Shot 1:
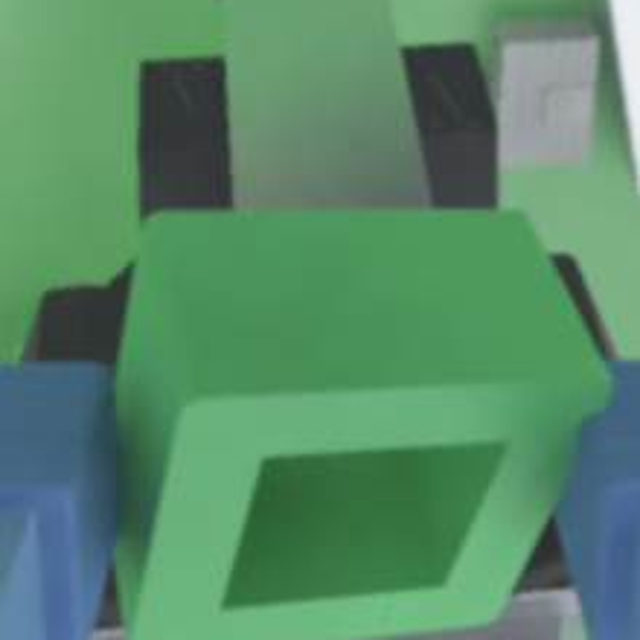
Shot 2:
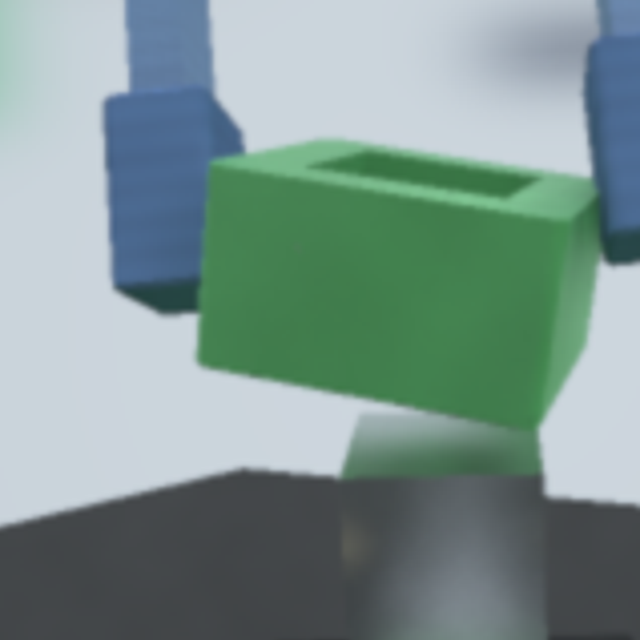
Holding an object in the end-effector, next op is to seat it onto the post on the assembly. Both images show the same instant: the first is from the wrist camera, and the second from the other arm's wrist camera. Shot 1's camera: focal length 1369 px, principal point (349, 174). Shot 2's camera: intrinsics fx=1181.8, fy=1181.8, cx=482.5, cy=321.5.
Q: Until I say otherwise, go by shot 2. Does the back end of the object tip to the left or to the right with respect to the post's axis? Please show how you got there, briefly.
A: Leading end at (409, 355)
10 mm back along its center line: (421, 250)
If it were straight, that would be at (404, 249)
The difference has a component of 16.3 px to the right
At about 10.95 px/mm, that's 16.3 / 10.95 = 1.5 mm
Its back end leans asin(1.5 / 10) = 9° that way, so its leading end points to the left
So: Right
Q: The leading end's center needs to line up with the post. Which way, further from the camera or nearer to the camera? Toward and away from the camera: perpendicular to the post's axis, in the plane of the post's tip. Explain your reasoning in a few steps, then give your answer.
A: Shot 2: leading end at (409, 355), post at (444, 441)
Shot 1: leading end at (307, 346), post at (341, 334)
Let g be the gap along the axis, d the offset away from shot 2's camera, and s the offset to the right in shot 2
s ≈ -3.0 mm
In shot 2 it looks 8.1 mm out along the axis: 0.94 g + 0.34 d = 8.1
In shot 1 it looks 0.6 mm out along the axis: 0.75 g - 0.66 d + 0.02 s = 0.6
Solving: g = 6.4 mm, d = 6.2 mm
So: Nearer
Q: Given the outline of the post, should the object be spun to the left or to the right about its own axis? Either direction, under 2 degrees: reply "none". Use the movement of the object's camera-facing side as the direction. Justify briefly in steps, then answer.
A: Across its leading end, its midline runs from (259, 327) to (566, 384)
Matched to the post, that would run from (249, 335) to (567, 374)
So it's rolled about 13° to the left
So: Right
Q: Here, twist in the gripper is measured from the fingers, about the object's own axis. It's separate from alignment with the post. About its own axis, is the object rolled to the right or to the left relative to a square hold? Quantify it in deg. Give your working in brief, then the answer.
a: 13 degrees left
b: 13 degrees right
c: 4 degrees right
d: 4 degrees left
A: Across its leading end, its midline runs from (259, 327) to (566, 384)
Square in the fingers, that would run from (249, 335) to (567, 374)
So it's rolled about 13° to the left
So: a
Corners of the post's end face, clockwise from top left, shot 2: (359, 413), (535, 409), (544, 473), (338, 478)
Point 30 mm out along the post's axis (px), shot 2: (433, 102)
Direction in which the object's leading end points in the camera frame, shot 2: [-0.13, 0.96, 0.25]
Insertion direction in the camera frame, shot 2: [0.02, 0.97, 0.24]
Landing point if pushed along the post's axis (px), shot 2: (411, 420)
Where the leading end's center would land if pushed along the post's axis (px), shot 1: (301, 288)
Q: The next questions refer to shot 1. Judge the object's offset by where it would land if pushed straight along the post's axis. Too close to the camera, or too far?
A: Too close.
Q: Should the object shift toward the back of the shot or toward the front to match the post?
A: Toward the back
